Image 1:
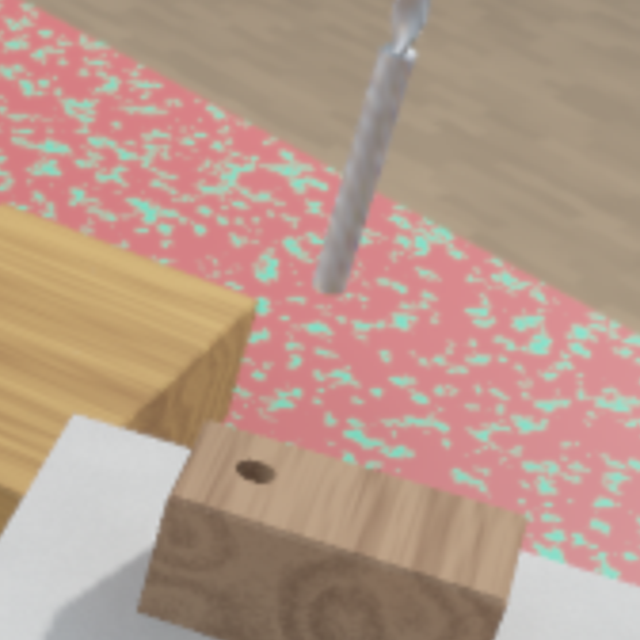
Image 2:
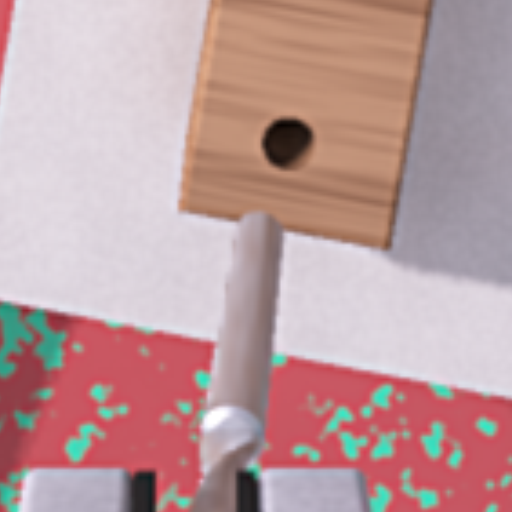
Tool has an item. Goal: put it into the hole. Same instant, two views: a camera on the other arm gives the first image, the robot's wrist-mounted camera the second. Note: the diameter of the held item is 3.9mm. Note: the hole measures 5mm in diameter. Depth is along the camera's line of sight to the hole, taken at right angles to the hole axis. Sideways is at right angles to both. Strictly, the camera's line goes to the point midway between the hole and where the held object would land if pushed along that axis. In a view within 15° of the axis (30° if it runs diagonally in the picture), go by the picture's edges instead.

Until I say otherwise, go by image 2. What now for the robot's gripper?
Swing the item's back end 3° right, pivoting on its leading end. Shift the item 2.7 mm right and 2.4 mm away from the camera. Then guide it straight in.
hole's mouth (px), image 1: [255, 471]
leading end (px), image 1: [327, 289]
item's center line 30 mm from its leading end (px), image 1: [399, 46]
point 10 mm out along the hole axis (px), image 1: [275, 404]
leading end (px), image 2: [259, 234]
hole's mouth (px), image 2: [288, 144]
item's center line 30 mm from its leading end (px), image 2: [231, 445]
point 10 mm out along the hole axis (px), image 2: [291, 187]
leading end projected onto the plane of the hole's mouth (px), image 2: [258, 118]
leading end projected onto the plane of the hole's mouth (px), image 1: [276, 463]
